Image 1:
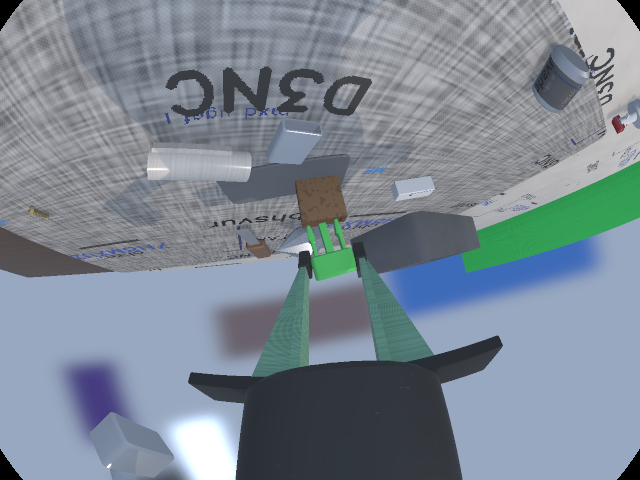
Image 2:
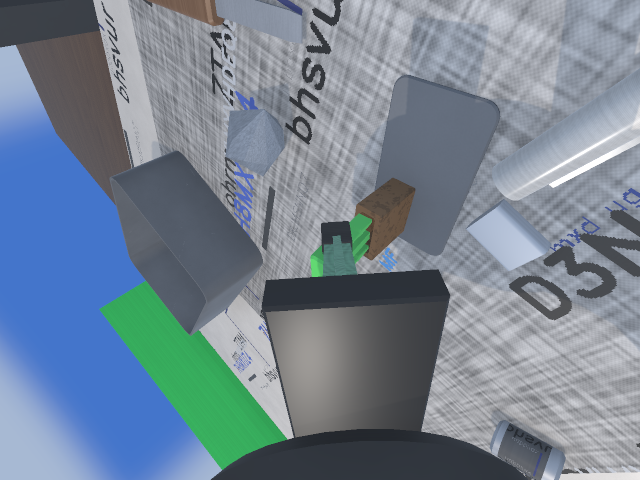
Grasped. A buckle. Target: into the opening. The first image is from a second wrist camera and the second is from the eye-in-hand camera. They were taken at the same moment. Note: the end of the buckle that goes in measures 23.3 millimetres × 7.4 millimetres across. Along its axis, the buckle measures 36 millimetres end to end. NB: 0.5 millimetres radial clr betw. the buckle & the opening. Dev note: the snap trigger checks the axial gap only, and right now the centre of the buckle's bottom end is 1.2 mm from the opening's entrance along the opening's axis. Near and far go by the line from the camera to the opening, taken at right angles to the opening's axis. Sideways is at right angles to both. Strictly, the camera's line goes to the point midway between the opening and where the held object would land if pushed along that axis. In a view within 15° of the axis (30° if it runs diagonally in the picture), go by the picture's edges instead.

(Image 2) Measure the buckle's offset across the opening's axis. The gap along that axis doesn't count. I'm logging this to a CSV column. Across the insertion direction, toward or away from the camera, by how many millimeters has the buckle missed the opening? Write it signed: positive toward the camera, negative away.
2
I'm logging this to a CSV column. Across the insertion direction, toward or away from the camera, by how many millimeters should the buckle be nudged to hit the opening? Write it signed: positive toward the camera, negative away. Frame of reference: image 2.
-2
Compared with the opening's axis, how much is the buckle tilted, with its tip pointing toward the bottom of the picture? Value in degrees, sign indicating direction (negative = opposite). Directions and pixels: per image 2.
-6
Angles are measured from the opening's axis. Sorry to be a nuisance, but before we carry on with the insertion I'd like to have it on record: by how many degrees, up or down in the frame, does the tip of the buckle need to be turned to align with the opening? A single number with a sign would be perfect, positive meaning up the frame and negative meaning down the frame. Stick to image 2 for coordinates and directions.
-6°
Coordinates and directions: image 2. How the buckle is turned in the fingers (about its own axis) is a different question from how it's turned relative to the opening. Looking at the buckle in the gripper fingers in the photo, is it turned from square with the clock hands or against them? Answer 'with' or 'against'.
with
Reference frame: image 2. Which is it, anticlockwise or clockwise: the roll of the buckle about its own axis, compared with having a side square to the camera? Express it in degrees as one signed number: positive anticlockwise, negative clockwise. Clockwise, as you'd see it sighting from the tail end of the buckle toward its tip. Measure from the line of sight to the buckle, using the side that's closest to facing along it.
24
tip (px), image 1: [321, 224]
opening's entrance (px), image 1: [324, 222]
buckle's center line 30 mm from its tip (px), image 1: [334, 266]
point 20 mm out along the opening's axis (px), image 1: [330, 250]
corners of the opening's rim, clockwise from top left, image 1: [306, 223], [342, 217], [341, 221], [306, 226]
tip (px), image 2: [363, 231]
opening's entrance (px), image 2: [364, 233]
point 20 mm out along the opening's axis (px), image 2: [338, 255]
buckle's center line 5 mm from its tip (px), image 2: [358, 237]
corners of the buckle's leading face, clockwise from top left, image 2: [358, 213], [372, 219], [368, 249], [356, 242]
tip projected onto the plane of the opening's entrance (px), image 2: [365, 230]
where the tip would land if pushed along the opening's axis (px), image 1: [321, 222]
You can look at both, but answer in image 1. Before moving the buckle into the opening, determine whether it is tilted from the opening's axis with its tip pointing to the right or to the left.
left
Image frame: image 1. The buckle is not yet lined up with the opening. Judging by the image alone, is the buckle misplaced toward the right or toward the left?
Toward the left
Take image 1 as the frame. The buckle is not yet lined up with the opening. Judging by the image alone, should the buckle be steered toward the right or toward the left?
Toward the right
